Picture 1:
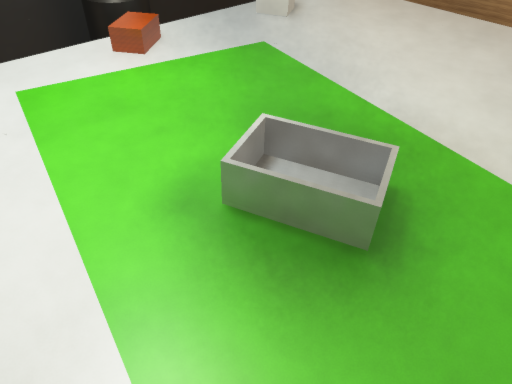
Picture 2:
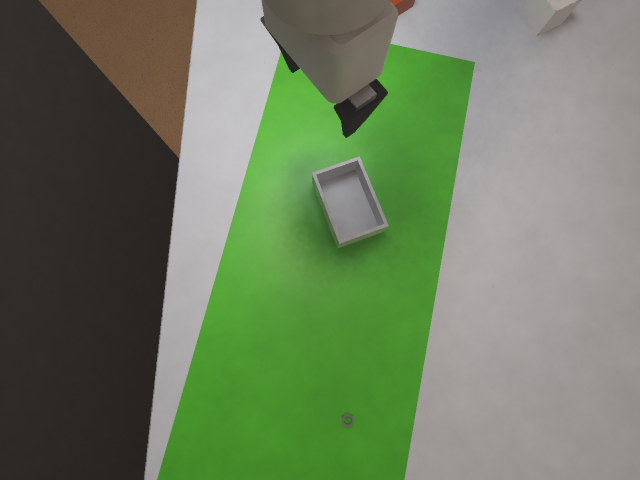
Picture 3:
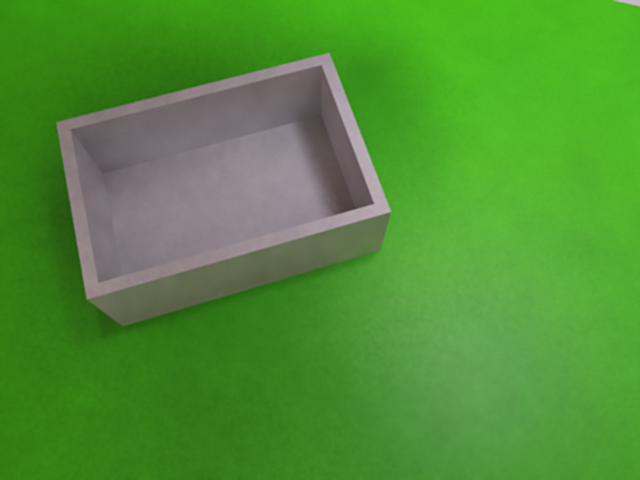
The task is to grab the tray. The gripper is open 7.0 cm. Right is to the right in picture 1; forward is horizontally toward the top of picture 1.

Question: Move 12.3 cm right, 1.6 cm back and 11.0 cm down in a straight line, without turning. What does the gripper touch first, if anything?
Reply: Nothing
